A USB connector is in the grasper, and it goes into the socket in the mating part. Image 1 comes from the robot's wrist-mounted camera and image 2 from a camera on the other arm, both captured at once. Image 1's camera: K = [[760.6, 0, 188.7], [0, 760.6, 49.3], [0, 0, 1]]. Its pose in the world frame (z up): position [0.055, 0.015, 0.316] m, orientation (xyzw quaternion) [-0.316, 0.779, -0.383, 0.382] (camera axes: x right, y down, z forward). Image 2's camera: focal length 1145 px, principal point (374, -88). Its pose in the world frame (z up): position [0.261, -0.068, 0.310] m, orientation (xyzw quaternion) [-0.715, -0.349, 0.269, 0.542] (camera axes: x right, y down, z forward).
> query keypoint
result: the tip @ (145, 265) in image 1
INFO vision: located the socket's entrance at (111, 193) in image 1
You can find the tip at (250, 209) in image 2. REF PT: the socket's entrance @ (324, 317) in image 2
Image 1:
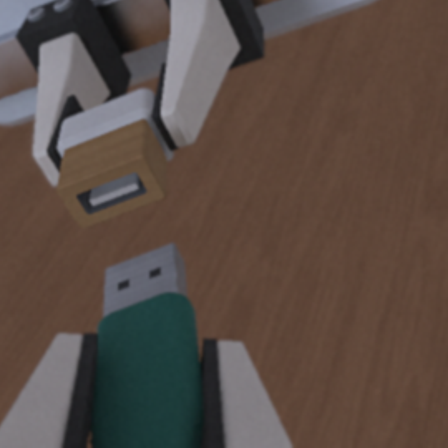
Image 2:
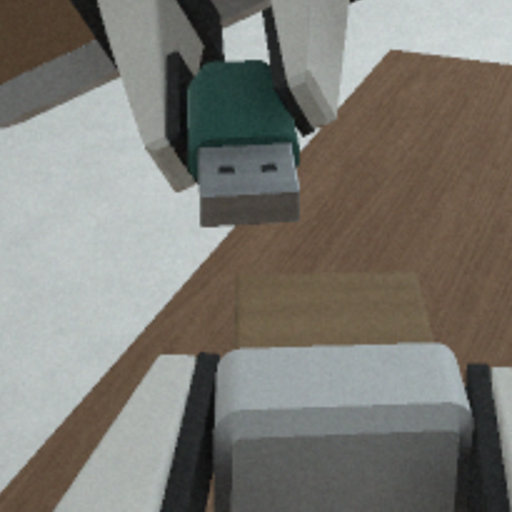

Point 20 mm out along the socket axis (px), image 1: (104, 268)
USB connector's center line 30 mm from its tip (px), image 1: (147, 423)
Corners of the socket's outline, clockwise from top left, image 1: (74, 195), (136, 171), (148, 192), (87, 215)
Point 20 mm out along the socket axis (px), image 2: (313, 218)
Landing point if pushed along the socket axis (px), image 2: (251, 320)
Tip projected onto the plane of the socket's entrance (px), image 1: (147, 180)
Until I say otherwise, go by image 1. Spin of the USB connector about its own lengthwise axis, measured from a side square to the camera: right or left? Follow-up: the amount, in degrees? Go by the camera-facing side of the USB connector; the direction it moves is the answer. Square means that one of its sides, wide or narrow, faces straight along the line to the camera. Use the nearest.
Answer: Left, 23 deg
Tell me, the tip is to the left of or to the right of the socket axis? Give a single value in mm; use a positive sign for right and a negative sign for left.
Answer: +7
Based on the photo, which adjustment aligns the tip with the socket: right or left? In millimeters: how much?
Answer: Left, 7 mm
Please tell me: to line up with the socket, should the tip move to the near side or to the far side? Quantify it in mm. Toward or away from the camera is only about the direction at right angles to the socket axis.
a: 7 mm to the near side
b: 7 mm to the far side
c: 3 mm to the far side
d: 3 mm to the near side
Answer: c
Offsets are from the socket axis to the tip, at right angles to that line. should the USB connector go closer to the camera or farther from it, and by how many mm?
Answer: farther from the camera, 3 mm
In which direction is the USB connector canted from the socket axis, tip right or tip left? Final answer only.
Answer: Left
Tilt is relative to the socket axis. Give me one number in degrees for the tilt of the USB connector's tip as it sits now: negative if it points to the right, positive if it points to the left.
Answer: +2°
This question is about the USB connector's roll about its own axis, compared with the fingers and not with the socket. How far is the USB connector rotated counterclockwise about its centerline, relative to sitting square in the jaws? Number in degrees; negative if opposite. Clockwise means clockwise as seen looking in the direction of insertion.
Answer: +26
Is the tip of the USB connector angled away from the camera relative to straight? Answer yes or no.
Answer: yes
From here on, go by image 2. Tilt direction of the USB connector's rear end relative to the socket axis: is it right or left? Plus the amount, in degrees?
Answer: Left, 3 deg
